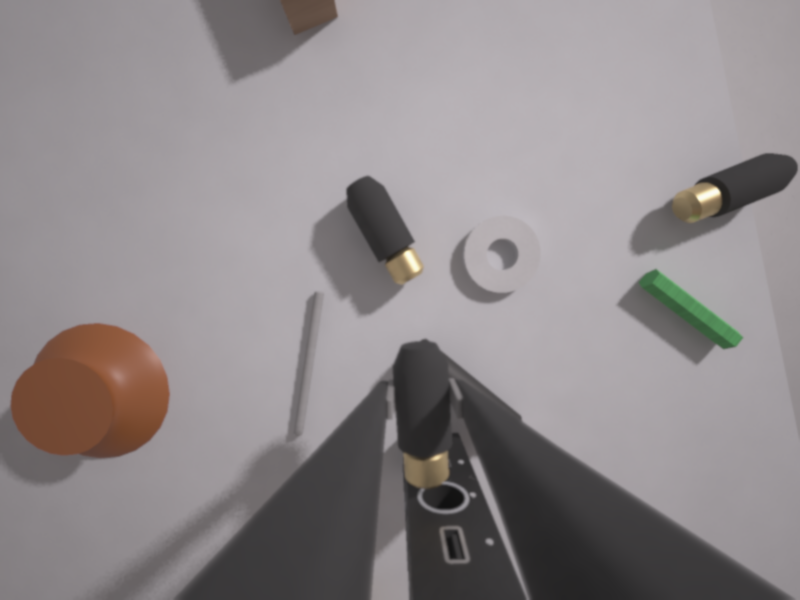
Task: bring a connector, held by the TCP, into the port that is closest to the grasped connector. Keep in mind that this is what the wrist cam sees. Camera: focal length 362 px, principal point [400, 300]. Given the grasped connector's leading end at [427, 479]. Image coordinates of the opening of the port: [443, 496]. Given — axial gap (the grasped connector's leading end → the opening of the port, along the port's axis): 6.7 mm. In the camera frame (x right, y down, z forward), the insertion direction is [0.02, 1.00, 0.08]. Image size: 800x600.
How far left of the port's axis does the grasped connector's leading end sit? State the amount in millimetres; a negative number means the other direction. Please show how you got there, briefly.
Leading end at [427, 479], port at [443, 496]
Gap along the axis ≈ 6.7 mm
Pushed straight in, it lands at [427, 497]
Its miss has a component of 16.1 px left
Scale that way ≈ 2.79 px/mm
Offset = 16.1 / 2.79 = 5.8 mm
Final answer: +5.8
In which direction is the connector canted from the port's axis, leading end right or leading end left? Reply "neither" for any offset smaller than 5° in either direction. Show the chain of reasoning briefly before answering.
Leading end at [427, 479]
30 mm back along its center line: [422, 399]
If it were straight, that would be at [426, 398]
The difference has a component of 3.8 px left
At about 2.86 px/mm, that's 3.8 / 2.86 = 1.3 mm
Its tail end leans asin(1.3 / 30) = 2° that way, so its leading end points right
Final answer: neither
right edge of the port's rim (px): [465, 497]
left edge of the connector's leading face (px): [411, 479]
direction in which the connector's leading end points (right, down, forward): [0.06, 0.99, 0.11]
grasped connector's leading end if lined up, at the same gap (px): [443, 478]
